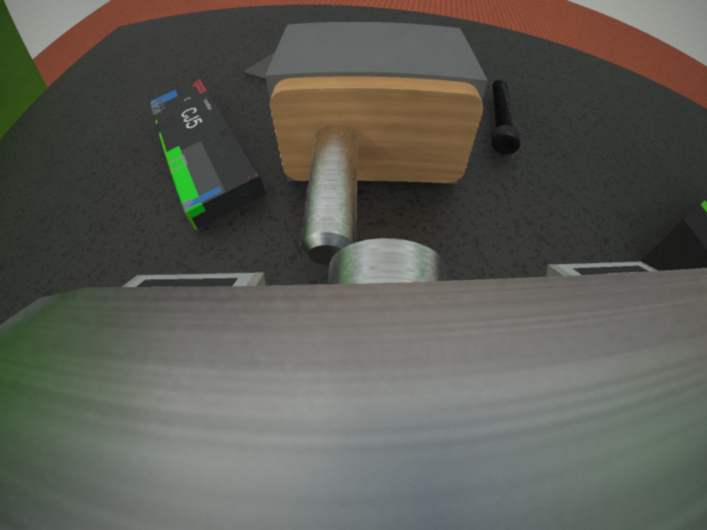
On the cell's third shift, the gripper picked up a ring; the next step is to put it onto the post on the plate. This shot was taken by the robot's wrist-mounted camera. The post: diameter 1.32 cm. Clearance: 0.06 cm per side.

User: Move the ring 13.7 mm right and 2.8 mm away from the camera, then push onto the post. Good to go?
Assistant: Not yet. That move goes the wrong way. Tilt the ring's tail end 3 degrees right, pivoting on its leading end. Move the ring 13.7 mm left and 2.8 mm away from the camera. Then slide it straight on.
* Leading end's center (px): [387, 270]
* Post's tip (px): [327, 255]
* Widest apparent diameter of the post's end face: 39 px
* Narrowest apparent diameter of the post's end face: 20 px
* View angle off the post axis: 59 degrees
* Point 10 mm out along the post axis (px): [325, 294]
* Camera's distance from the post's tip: 8.5 cm
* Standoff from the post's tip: 5.2 mm
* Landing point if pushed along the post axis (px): [386, 250]
